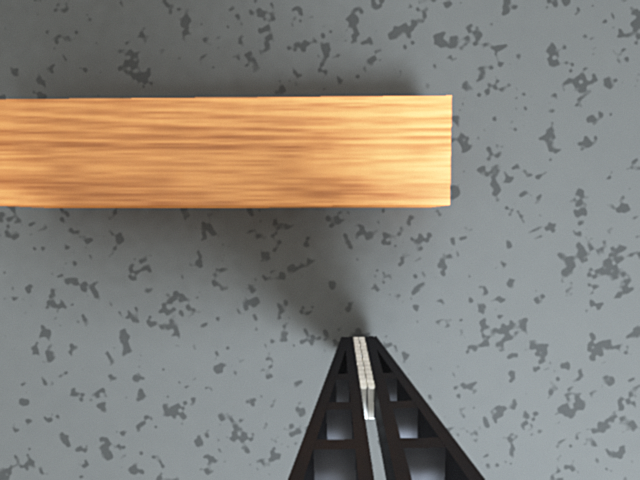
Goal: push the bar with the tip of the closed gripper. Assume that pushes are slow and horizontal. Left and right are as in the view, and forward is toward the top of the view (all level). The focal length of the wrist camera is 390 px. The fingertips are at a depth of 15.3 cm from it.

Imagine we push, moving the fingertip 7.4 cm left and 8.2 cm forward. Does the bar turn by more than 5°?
Yes

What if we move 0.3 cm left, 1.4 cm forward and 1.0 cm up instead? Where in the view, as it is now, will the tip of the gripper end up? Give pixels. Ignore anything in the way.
[351, 322]

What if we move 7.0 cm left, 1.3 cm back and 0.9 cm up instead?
[174, 389]
